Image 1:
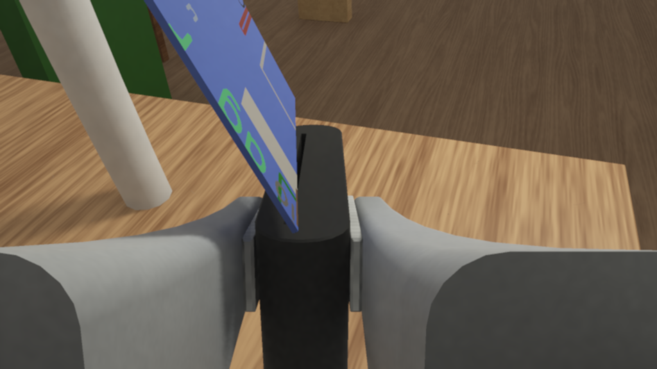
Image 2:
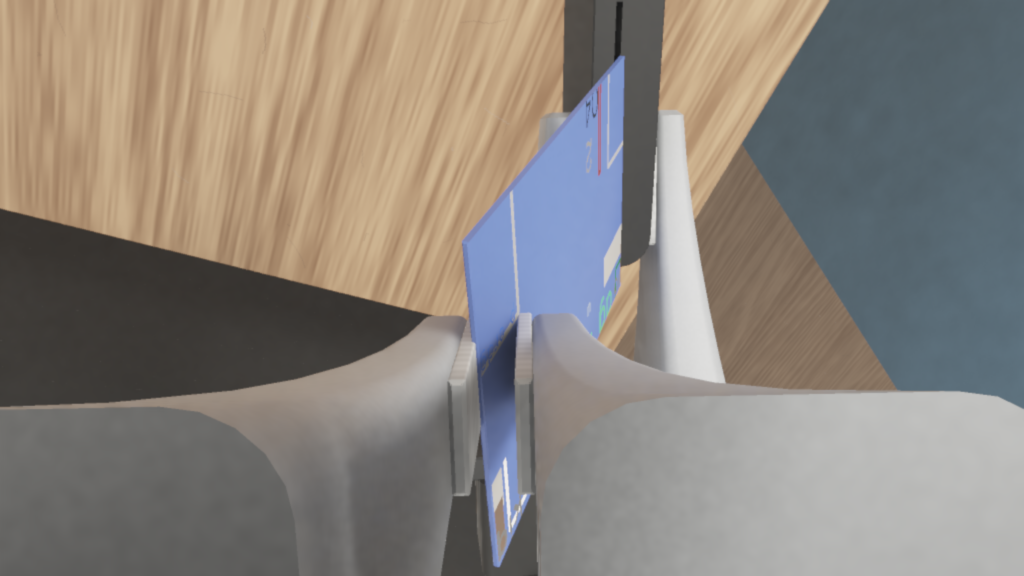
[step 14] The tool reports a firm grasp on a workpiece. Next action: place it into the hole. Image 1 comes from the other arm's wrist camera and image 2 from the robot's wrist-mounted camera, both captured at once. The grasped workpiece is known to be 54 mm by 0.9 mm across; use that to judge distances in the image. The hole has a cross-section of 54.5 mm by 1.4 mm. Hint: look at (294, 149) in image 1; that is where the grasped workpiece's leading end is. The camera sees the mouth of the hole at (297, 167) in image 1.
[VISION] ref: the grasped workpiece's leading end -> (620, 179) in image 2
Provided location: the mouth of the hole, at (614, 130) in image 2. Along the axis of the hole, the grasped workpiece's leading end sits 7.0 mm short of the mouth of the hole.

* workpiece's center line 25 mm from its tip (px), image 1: (224, 27)
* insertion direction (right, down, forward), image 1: [0.00, 0.93, 0.36]
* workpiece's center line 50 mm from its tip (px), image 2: (558, 290)
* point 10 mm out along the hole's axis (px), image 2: (625, 138)
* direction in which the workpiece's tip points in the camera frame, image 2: [0.32, -0.49, 0.81]
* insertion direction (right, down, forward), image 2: [-0.11, -0.36, 0.93]
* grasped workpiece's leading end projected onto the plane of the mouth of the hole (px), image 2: (612, 172)
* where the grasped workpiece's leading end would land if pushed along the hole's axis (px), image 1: (295, 184)
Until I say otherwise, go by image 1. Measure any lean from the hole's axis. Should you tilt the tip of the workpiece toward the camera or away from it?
toward
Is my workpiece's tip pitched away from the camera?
Yes.
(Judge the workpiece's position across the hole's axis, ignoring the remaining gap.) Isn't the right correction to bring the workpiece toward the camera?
No
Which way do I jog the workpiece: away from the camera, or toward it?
away
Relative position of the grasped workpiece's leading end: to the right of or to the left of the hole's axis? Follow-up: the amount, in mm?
left, 0.6 mm
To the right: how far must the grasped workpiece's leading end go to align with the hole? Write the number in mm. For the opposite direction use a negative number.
0.6
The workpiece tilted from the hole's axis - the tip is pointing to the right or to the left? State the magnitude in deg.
right, 26 degrees
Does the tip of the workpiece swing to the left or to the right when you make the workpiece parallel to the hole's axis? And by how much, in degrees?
left, 26 degrees
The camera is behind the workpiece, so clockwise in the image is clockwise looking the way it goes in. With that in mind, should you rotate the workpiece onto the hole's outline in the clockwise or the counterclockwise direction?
Rotate it in the clockwise direction.
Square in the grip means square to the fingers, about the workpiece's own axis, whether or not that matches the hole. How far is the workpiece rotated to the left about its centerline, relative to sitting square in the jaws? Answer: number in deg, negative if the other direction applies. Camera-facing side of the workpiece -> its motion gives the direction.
-1
